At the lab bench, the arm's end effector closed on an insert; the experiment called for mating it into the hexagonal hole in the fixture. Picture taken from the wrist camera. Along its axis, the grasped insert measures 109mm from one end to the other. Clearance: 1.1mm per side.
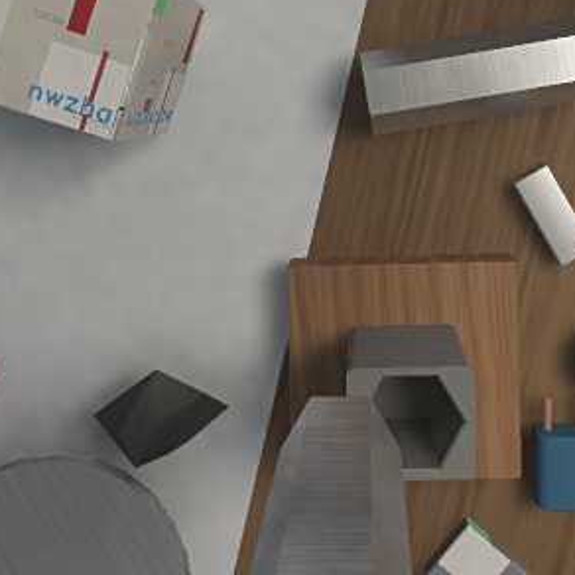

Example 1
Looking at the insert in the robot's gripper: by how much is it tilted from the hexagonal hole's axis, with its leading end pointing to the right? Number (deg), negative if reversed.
0

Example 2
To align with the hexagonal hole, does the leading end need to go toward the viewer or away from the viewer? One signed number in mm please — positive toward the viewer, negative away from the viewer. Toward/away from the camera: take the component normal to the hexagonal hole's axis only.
-12

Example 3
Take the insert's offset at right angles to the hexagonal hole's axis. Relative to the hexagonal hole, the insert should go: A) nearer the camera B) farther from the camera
B
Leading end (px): [340, 448]
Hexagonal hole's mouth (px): [411, 423]
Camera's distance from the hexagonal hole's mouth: 30.6 cm
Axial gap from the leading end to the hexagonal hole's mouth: 44 mm
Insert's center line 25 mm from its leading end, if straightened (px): [337, 490]
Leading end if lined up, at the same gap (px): [419, 484]
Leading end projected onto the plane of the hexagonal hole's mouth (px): [344, 393]
